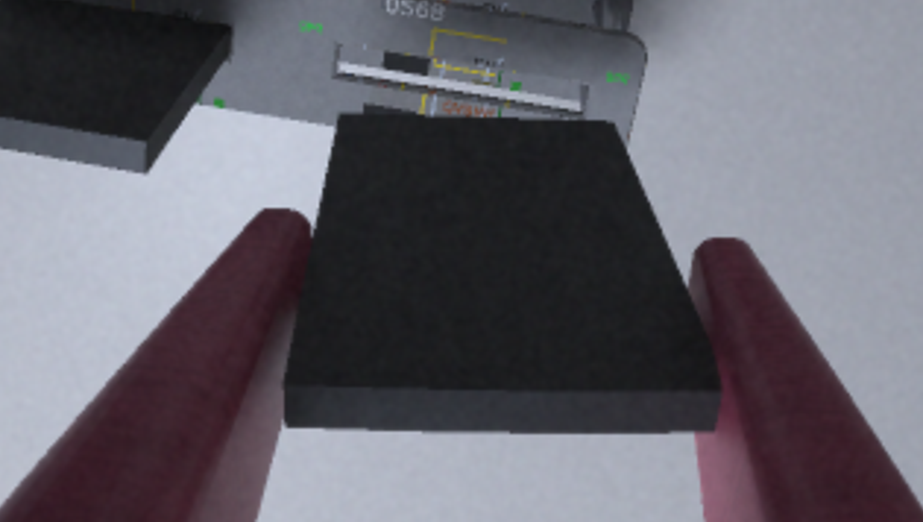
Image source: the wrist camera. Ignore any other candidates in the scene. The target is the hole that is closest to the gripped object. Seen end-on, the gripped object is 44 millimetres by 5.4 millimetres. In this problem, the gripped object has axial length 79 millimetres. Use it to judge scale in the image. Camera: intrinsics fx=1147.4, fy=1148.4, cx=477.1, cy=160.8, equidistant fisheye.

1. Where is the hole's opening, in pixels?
(462, 80)
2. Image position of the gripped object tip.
(476, 132)
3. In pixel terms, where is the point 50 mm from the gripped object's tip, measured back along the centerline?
(493, 276)
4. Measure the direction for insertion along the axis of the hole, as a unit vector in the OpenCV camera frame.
[0.05, -0.43, 0.90]
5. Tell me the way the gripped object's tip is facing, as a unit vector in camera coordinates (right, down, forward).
[-0.04, -0.37, 0.93]
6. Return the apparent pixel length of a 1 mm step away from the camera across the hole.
5.3
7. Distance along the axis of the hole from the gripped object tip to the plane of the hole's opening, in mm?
19.0 mm
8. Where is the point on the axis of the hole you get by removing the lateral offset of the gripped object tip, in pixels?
(454, 124)
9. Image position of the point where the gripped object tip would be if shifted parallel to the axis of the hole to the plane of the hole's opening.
(481, 87)
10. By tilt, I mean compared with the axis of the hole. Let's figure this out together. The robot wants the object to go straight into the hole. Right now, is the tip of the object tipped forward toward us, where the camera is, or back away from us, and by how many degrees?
Back away from us, 4.5 degrees.
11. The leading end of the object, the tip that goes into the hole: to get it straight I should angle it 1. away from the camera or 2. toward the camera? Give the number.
2
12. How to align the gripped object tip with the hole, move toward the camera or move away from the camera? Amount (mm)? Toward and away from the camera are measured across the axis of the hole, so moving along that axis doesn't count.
toward, 0.8 mm
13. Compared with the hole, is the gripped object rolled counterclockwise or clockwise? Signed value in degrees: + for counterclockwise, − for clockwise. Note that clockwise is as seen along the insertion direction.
+6.4
